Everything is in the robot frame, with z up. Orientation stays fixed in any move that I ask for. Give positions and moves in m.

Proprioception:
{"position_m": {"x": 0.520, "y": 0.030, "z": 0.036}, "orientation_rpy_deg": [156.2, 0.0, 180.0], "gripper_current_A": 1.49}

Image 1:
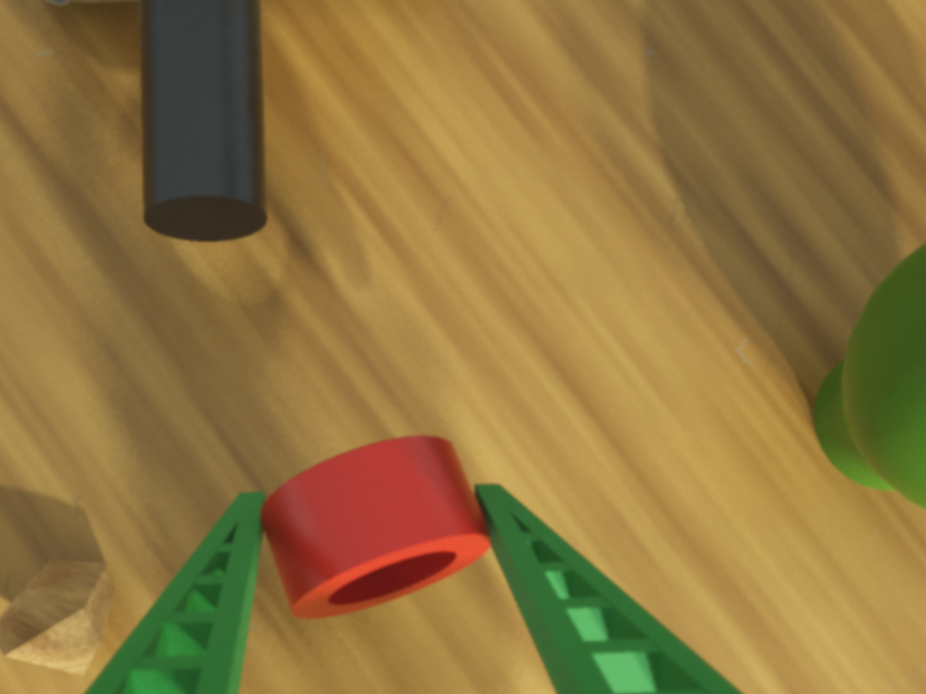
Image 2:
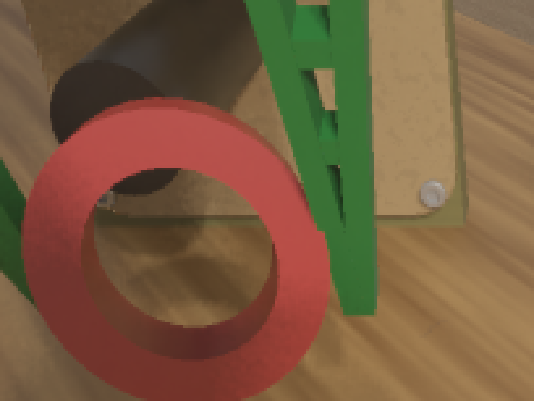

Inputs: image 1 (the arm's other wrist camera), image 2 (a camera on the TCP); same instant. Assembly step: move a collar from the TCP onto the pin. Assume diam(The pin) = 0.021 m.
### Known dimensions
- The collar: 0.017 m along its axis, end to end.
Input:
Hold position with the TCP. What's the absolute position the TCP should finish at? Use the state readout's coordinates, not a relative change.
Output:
{"x": 0.520, "y": 0.030, "z": 0.036}
